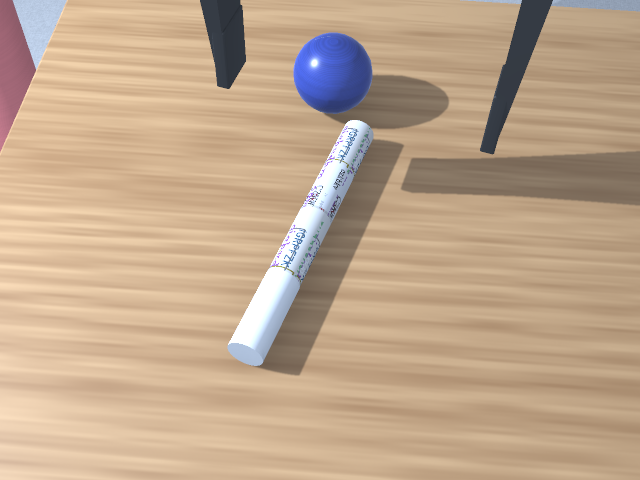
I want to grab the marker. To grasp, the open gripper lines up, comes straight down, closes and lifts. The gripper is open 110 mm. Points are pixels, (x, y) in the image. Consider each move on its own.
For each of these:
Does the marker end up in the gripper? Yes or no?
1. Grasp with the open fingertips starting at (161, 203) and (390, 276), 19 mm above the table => No
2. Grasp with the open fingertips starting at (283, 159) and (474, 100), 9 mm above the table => No
